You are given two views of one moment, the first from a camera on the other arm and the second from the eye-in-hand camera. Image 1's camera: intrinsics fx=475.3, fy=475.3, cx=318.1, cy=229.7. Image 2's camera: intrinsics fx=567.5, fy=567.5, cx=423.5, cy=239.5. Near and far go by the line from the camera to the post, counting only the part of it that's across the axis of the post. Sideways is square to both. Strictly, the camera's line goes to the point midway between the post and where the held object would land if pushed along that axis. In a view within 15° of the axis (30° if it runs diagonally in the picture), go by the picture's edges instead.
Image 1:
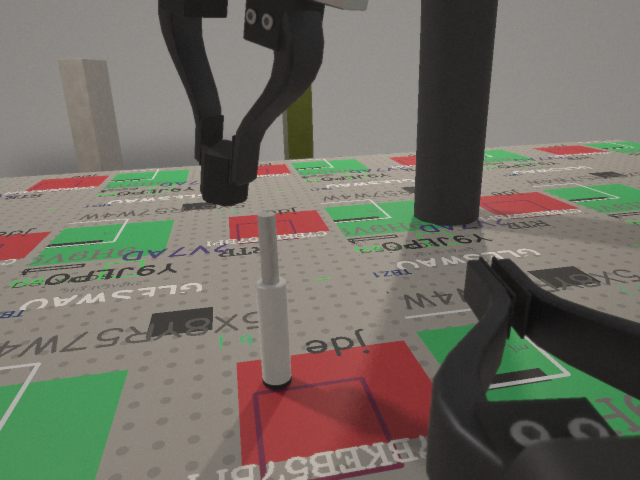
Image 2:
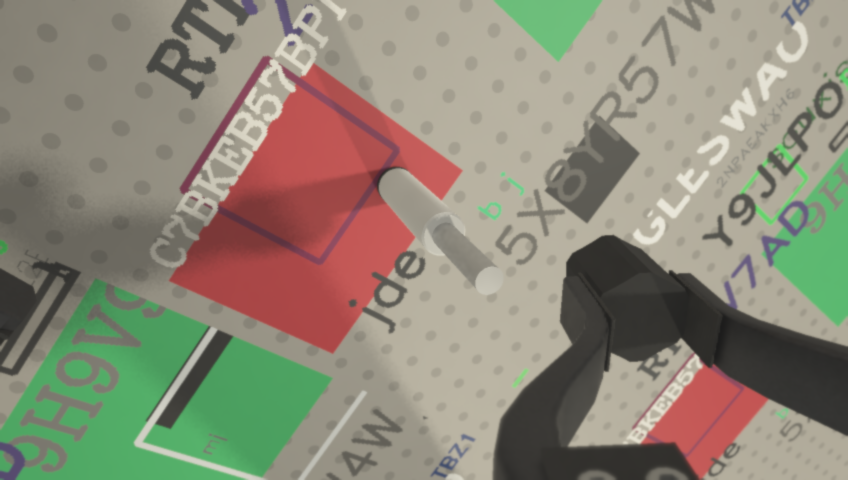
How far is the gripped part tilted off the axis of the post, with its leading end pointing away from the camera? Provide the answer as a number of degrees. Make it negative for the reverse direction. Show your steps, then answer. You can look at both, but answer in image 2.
Leading end at (604, 274)
20 mm back along its center line: (635, 312)
If it were straight, that would be at (657, 312)
The difference has a component of 14.0 px nearer to the camera
At about 3.12 px/mm, that's 14.0 / 3.12 = 4.5 mm
Its tail end leans asin(4.5 / 20) = 13° that way, so its leading end points further from the camera
=> 13
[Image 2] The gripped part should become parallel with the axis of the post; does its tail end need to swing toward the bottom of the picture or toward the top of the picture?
up
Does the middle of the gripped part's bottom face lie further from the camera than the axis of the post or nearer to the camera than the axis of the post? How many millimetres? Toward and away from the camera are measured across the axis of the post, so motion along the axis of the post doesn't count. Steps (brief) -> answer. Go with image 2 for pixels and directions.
Image 2: leading end at (604, 274), post at (489, 280)
Image 1: leading end at (223, 195), post at (266, 214)
Let g be the gap along the axis, d the offset away from image 2's camera, and s the offset downward in image 2
s ≈ -19.3 mm
In image 2 it looks 19.1 mm out along the axis: 0.6 g + 0.8 d + 0.09 s = 19.1
In image 1 it looks 9.9 mm out along the axis: 0.96 g + 0.29 d = 9.9
Solving: g = 3.2 mm, d = 23.7 mm
=> 23.7 mm further
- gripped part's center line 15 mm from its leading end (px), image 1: (225, 165)
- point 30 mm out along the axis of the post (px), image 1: (261, 142)
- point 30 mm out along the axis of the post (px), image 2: (553, 346)
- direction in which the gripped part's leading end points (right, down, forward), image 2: [-0.05, -0.36, 0.93]
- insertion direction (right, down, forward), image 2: [-0.32, -0.37, 0.87]
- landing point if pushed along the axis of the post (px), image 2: (597, 269)
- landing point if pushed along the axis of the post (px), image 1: (224, 201)
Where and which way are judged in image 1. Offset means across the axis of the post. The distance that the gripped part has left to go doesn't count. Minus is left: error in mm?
-17.8 mm
